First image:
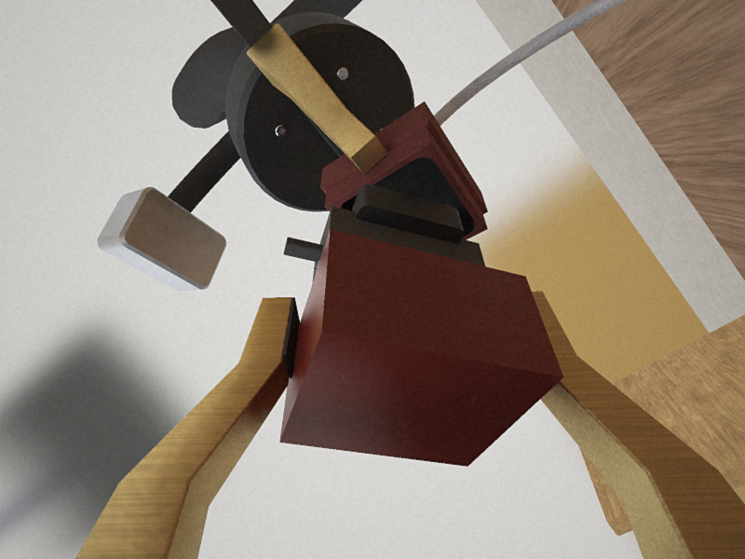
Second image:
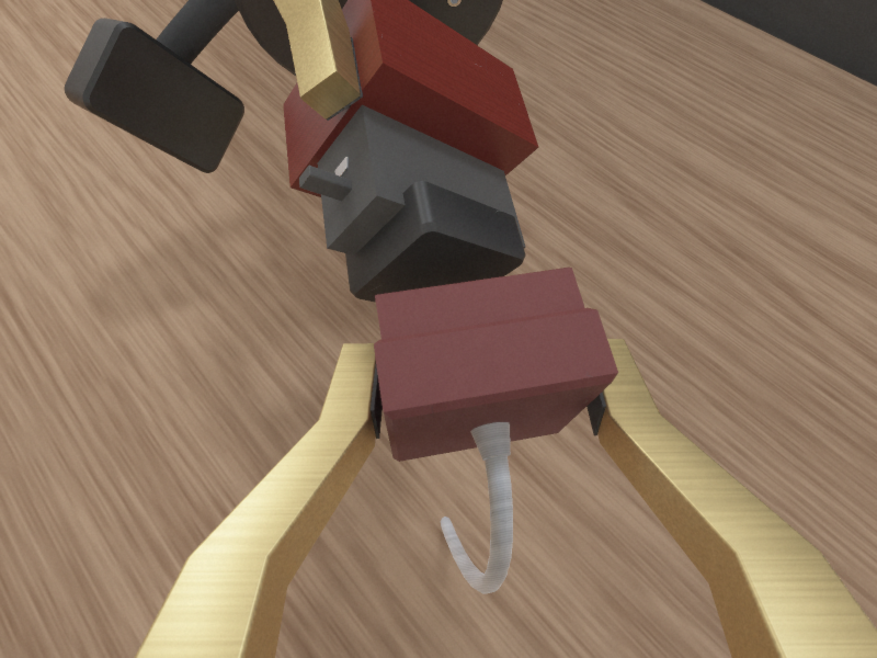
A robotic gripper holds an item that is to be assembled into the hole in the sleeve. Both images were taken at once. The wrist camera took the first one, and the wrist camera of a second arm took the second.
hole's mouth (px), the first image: [408, 218]
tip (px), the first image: [394, 233]
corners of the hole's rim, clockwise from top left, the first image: [334, 208], [427, 151], [479, 228], [393, 272]
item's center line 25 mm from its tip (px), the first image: [399, 292]
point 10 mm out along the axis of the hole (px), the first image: [410, 238]
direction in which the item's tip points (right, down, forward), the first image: [-0.02, -0.70, 0.72]
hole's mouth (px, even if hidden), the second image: [466, 321]
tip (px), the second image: [438, 279]
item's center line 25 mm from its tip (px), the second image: [420, 189]
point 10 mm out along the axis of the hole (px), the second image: [457, 282]
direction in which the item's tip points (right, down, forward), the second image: [0.18, 0.90, -0.40]
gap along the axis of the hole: 9.9 mm
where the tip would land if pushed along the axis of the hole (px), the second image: [447, 319]
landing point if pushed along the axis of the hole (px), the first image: [393, 213]

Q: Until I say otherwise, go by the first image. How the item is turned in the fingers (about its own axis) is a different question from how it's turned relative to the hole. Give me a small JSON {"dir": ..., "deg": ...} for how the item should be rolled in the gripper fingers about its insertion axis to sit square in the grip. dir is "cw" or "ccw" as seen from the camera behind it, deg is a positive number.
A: {"dir": "ccw", "deg": 19}

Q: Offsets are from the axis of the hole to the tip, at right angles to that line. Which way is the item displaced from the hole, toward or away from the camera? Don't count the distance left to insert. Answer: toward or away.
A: toward

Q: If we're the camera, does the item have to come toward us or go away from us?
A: away from us

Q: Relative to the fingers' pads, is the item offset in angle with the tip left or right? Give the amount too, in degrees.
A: 0 degrees

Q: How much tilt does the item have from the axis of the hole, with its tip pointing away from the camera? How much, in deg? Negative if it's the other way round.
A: 0

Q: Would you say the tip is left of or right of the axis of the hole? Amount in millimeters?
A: 4.7 mm left

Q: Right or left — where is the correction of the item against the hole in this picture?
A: Right
